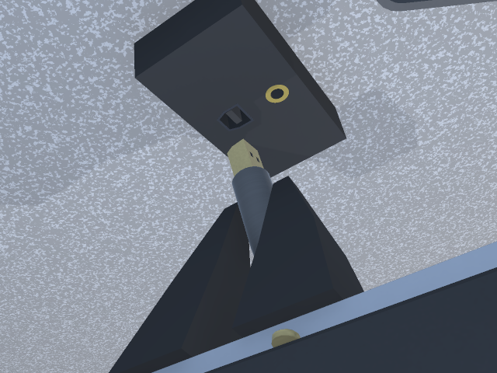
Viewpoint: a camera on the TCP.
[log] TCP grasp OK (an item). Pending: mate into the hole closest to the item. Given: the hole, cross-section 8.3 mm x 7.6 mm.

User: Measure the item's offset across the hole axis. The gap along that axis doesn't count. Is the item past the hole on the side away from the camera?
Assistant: Yes
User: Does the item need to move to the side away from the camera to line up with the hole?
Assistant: No
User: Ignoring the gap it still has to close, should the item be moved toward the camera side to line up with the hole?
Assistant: Yes
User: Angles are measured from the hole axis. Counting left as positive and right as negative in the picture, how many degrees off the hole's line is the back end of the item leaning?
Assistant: -5.5°
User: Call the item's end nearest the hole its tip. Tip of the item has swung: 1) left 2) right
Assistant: 1
